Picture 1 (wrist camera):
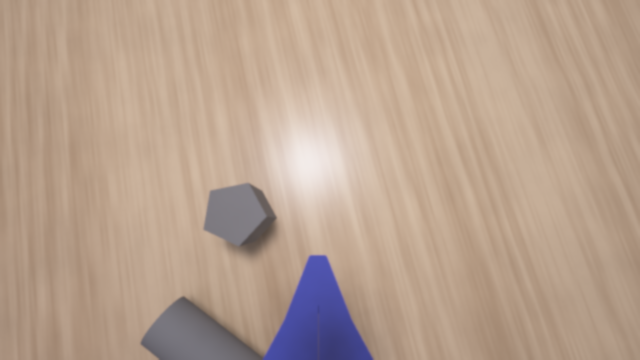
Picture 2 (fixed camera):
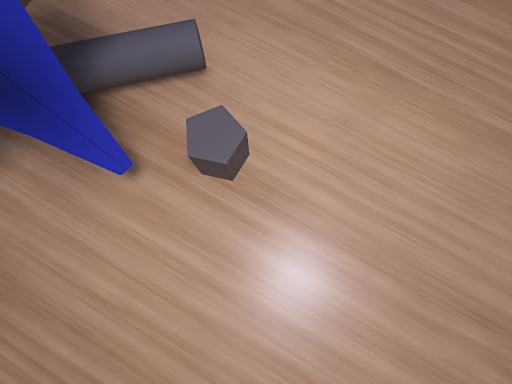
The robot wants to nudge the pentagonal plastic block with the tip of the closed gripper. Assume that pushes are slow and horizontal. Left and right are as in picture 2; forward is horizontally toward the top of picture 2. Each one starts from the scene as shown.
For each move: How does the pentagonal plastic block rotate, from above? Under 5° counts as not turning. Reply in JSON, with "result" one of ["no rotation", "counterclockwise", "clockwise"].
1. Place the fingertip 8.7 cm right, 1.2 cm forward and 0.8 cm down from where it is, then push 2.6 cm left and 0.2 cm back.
{"result": "clockwise"}
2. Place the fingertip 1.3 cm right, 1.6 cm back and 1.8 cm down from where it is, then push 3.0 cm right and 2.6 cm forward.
{"result": "no rotation"}
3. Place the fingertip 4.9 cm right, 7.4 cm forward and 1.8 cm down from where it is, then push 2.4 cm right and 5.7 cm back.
{"result": "clockwise"}
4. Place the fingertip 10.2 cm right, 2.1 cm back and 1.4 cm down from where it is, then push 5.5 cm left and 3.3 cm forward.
{"result": "clockwise"}
